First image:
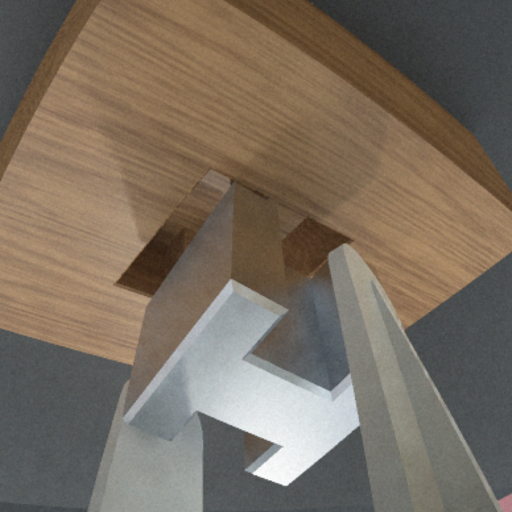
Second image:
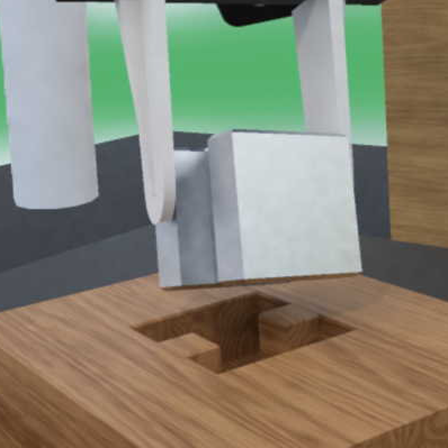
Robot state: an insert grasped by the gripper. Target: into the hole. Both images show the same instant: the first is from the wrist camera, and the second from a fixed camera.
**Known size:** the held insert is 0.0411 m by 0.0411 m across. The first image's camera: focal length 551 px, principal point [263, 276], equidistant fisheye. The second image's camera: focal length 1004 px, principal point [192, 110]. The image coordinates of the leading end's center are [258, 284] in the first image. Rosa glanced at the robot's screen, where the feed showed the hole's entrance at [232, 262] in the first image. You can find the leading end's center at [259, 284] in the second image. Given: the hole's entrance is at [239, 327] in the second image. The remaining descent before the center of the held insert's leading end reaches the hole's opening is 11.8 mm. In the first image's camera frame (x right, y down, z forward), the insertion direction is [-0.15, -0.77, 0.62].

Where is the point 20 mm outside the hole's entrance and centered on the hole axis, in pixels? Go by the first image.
[241, 324]
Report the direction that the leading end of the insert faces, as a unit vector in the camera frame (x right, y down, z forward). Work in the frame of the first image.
[-0.03, -0.55, 0.83]
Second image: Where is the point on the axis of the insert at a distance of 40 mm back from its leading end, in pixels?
[247, 145]
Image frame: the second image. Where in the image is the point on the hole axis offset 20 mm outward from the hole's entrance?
[235, 259]
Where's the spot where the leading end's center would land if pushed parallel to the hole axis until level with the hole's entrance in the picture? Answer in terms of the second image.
[261, 323]
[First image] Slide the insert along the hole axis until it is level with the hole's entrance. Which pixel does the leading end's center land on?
[252, 249]
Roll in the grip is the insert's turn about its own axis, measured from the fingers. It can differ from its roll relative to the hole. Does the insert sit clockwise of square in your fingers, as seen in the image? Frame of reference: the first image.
No
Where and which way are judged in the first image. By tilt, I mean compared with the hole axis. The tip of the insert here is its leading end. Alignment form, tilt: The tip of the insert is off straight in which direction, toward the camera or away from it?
The tip is off straight by 18° away from the camera.
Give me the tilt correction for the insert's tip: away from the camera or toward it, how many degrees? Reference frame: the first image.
Toward the camera, 18°
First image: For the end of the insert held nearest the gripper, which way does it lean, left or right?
left
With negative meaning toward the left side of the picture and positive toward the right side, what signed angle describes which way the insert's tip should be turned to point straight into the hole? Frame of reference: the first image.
-5°
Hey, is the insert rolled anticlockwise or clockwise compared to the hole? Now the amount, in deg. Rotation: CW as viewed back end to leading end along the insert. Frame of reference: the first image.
Anticlockwise, 3 degrees
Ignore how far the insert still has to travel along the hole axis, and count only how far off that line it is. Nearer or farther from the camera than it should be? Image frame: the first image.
nearer
